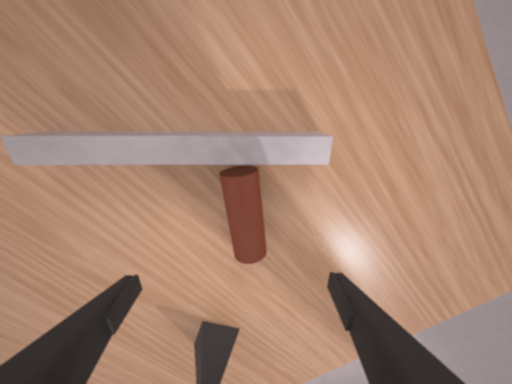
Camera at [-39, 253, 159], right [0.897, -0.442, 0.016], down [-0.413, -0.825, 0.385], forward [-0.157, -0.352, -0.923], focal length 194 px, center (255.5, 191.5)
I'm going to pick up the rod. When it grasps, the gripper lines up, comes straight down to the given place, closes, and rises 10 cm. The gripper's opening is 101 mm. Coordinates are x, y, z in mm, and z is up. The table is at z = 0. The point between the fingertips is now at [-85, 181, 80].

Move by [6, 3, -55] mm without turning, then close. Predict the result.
It slips out of the fingers as they lift.
